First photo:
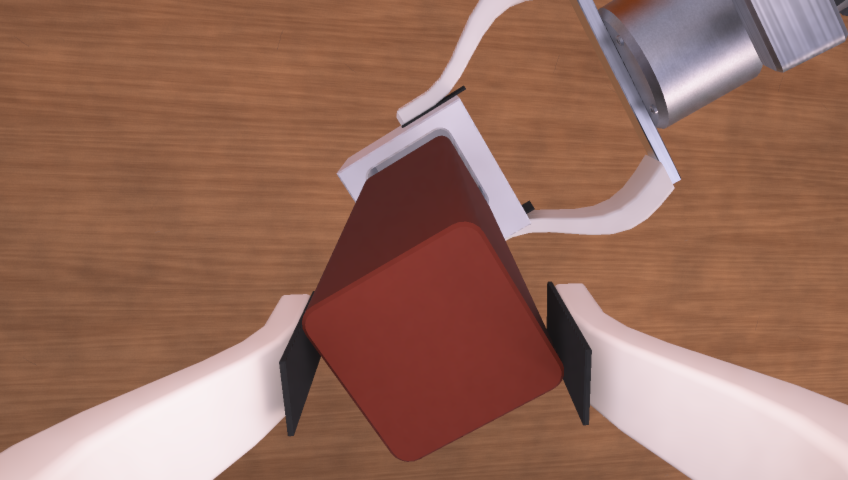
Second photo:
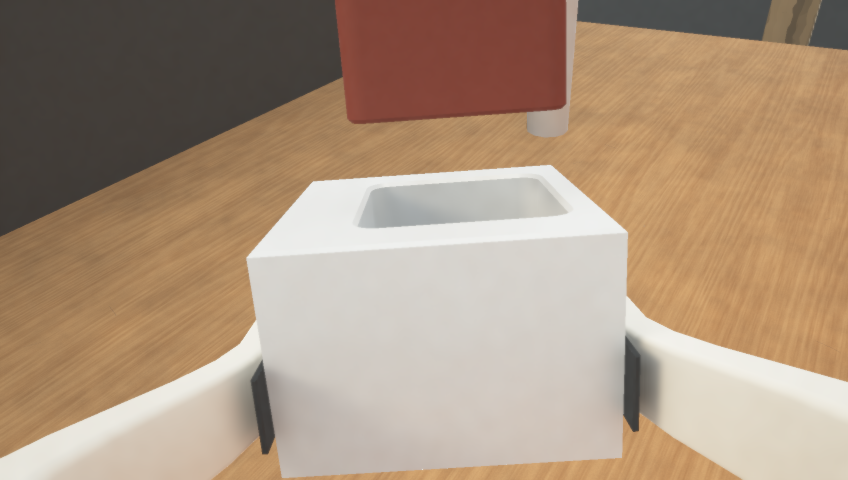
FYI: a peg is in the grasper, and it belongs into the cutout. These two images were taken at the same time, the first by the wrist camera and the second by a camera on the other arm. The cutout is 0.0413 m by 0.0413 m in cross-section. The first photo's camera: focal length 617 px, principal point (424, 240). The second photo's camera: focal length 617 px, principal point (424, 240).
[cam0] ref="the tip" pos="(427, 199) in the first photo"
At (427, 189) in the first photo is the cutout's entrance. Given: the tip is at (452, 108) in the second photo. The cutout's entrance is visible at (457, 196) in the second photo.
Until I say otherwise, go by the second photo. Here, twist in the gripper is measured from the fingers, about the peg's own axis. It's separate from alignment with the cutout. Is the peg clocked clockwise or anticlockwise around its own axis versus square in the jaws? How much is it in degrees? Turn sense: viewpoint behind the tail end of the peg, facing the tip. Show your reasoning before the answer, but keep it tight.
Across its tip, its midline runs from (360, 114) to (545, 101)
Square in the fingers, that would run from (375, 109) to (542, 105)
So it's rolled about 29° anticlockwise
Answer: Anticlockwise, 29°
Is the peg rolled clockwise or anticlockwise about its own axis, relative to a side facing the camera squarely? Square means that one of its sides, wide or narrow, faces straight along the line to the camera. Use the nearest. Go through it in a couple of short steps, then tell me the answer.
Across its tip, its midline runs from (360, 114) to (545, 101)
Square to the camera, that would run from (360, 114) to (546, 101)
So it's rolled about 2° anticlockwise
Answer: Anticlockwise
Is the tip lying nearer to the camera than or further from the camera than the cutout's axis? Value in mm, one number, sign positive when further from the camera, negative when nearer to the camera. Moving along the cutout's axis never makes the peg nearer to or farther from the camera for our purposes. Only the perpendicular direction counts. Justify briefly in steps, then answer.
Tip at (452, 108), cutout at (457, 196)
Gap along the axis ≈ 19.2 mm
Pushed straight in, it lands at (457, 196)
Its miss has a component of 0.0 px further from the camera
Scale that way ≈ 1.02 px/mm
Offset = 0.0 / 1.02 = 0.0 mm
Answer: 0.0
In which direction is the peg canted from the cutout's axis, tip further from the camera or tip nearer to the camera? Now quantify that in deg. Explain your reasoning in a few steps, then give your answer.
If it were straight, the peg would be seen about 85° from end-on
It's seen about 85° from end-on
Its tail end leans 85 - 85 = 0°
Answer: 0°
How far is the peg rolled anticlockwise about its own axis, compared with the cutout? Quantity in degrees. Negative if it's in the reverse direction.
0
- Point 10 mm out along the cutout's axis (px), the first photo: (427, 194)
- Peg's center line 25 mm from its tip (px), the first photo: (428, 213)
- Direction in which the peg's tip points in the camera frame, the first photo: [0.00, -0.28, 0.96]
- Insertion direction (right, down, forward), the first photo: [0.00, -0.28, 0.96]
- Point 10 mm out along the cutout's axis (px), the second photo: (455, 151)
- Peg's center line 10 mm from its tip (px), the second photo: (449, 58)
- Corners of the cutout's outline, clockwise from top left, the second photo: (371, 184), (535, 173), (573, 213), (354, 228)
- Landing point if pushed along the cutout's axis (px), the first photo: (427, 189)
